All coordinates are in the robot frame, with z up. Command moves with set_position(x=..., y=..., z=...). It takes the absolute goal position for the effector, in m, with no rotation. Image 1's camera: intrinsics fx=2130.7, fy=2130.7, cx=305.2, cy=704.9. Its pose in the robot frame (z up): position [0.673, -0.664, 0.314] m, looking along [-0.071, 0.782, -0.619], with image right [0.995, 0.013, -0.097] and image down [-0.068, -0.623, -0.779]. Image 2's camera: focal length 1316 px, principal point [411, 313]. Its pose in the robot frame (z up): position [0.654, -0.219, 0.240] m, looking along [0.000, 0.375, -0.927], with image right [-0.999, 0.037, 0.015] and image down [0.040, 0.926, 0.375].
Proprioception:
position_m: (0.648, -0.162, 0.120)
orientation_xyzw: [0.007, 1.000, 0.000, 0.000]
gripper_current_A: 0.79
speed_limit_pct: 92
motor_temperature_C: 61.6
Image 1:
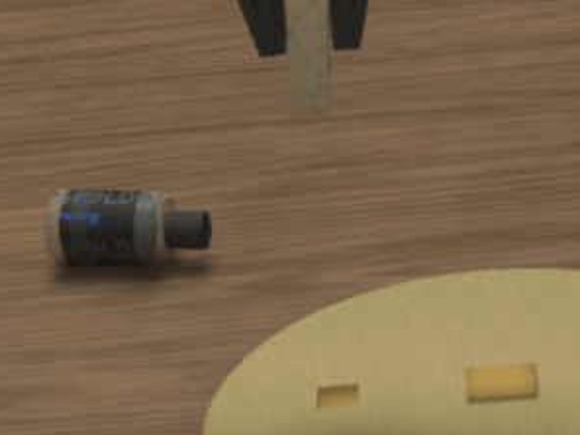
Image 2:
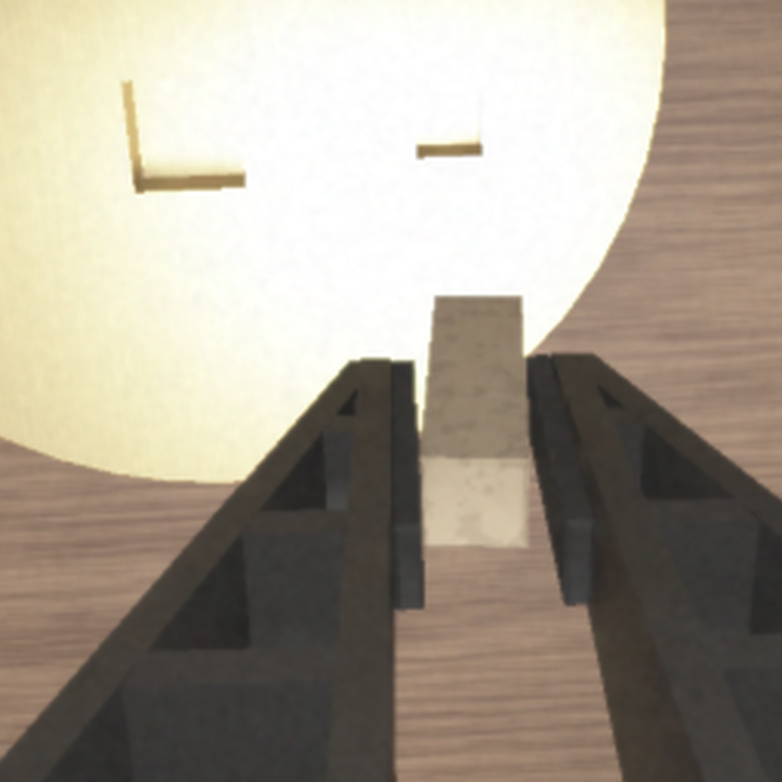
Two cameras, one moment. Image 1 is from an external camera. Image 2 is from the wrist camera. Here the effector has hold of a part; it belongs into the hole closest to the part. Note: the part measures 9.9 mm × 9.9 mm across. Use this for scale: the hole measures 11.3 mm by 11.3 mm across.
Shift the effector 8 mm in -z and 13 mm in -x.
set_position(x=0.635, y=-0.162, z=0.112)
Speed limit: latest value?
92%
